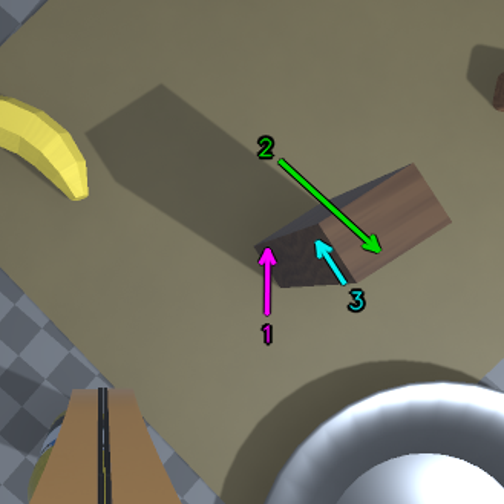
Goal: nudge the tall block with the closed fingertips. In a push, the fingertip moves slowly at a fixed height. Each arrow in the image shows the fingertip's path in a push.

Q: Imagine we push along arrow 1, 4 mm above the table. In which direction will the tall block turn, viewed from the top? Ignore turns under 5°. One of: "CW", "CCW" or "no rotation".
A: CW
